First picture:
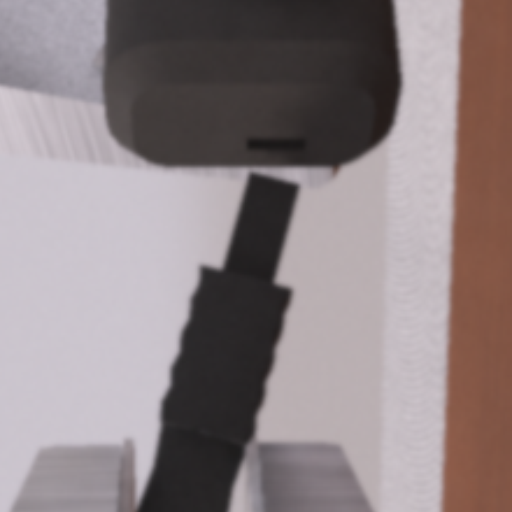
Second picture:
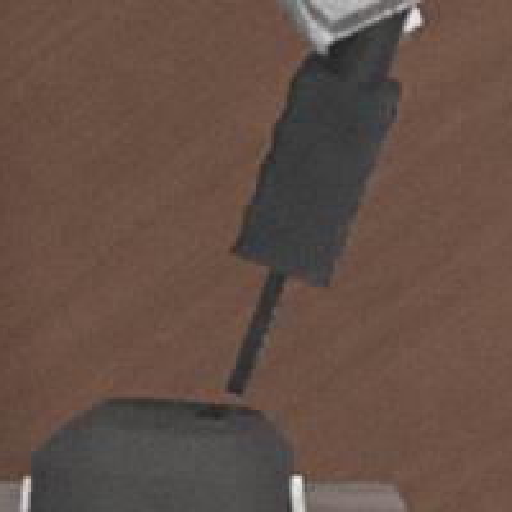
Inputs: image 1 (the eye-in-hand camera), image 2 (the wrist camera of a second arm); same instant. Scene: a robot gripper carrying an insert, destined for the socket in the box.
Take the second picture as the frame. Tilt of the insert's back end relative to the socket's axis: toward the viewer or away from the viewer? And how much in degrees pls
toward, 17°

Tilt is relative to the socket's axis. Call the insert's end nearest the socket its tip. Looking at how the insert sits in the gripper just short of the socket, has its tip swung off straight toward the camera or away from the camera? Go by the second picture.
Its tip has swung 17° away from the camera.

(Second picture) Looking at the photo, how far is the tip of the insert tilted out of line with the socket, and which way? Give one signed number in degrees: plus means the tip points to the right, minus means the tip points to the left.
-15°

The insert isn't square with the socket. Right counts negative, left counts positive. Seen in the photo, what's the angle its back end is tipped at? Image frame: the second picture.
-15°

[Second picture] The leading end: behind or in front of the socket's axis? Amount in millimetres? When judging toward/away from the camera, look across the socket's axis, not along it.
in front, 0.2 mm

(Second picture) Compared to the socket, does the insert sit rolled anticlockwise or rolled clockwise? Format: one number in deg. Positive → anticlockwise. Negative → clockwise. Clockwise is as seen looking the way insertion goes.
-1

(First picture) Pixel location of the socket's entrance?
(276, 144)

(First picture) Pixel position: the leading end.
(274, 179)

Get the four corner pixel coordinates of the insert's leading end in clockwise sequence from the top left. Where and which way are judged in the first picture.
(249, 170), (300, 183), (300, 188), (248, 175)

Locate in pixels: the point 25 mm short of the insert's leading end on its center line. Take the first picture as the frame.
(193, 476)

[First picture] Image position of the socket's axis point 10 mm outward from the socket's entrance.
(280, 248)

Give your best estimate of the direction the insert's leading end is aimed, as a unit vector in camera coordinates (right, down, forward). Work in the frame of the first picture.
[0.26, -0.94, 0.23]

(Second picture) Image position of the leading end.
(238, 383)

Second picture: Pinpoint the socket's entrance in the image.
(210, 415)

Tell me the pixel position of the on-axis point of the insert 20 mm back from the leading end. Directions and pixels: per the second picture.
(343, 101)

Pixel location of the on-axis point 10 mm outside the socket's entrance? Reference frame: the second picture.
(221, 265)

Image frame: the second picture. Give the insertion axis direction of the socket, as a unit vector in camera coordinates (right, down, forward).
[-0.07, 1.00, 0.02]

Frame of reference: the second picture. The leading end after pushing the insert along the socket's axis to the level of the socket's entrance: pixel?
(236, 417)

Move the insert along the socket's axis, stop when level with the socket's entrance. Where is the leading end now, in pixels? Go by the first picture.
(273, 157)

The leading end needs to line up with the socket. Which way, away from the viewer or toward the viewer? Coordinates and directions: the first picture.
toward

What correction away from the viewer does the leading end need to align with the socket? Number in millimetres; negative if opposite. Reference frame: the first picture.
-1.7

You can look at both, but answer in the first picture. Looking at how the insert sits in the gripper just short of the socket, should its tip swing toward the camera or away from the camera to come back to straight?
Its tip should swing 16° away from the camera.

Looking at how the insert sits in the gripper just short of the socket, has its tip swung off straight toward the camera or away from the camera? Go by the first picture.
Its tip has swung 16° toward the camera.
